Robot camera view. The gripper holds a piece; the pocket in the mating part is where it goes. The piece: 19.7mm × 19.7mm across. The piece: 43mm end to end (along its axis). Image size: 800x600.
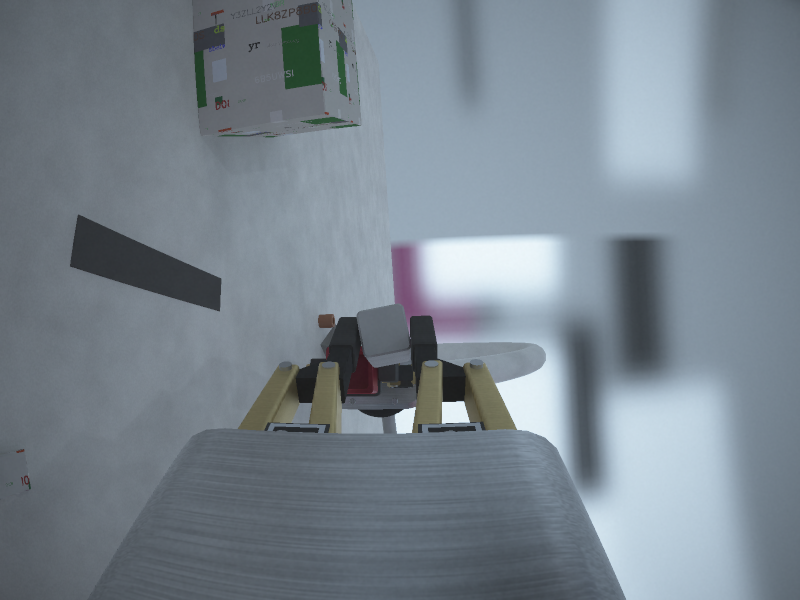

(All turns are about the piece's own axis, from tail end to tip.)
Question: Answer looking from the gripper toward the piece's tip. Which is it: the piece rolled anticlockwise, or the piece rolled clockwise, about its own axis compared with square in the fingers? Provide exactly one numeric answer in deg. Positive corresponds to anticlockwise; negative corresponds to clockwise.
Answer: 10
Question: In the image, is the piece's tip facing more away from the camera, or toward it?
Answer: away
